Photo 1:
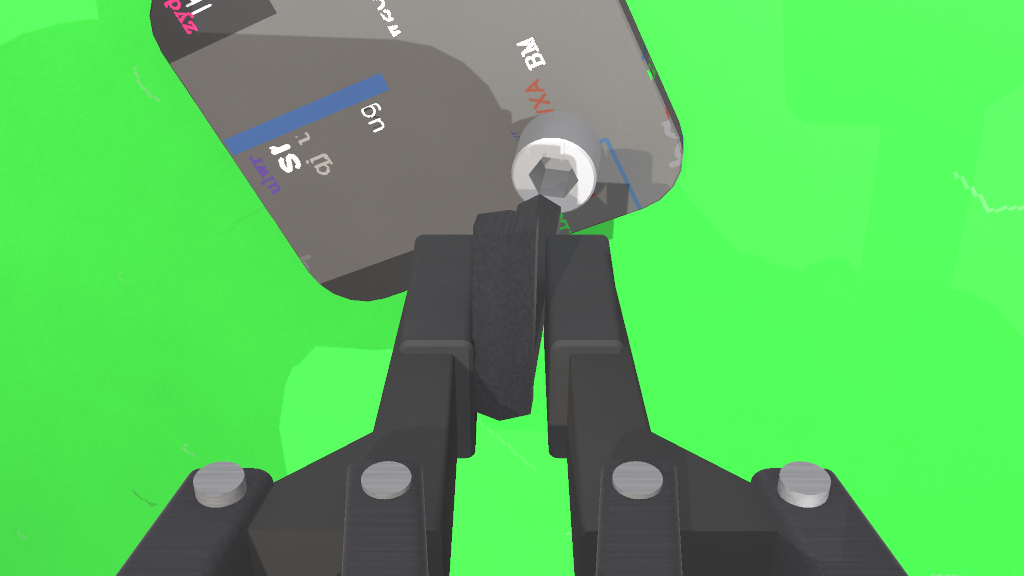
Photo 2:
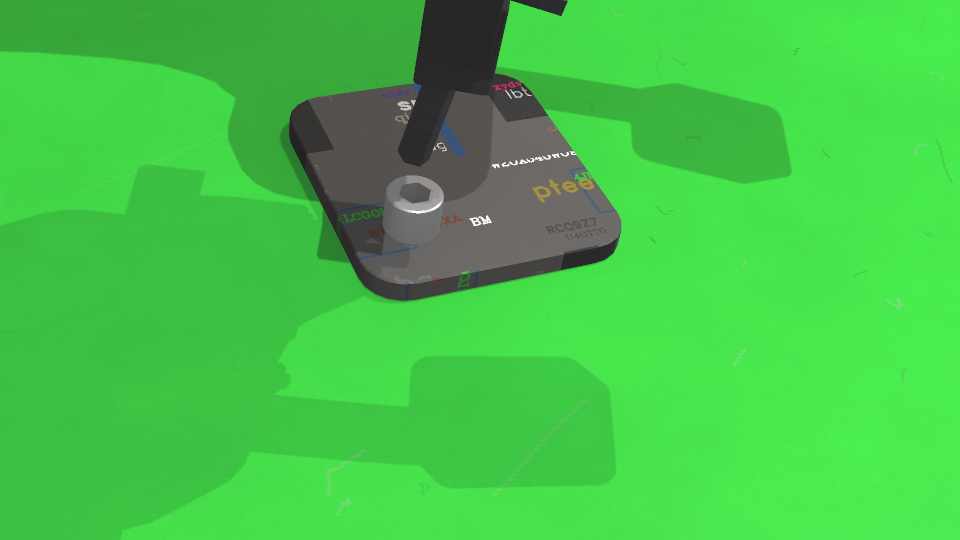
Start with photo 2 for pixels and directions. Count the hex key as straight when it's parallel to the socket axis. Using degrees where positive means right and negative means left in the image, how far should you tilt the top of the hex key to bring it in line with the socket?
-11°

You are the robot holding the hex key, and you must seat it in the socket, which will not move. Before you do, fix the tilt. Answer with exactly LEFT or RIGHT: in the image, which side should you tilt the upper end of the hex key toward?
LEFT

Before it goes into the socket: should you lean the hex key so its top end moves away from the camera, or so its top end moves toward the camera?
away

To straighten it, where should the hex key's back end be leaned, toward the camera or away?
It should be leaned away from the camera.

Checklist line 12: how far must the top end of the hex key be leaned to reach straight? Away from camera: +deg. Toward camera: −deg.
2°

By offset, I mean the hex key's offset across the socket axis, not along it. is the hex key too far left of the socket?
yes

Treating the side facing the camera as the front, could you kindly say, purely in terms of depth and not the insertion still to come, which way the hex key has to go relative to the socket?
Toward the front

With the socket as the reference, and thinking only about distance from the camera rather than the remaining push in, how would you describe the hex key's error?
Further from the camera than the target
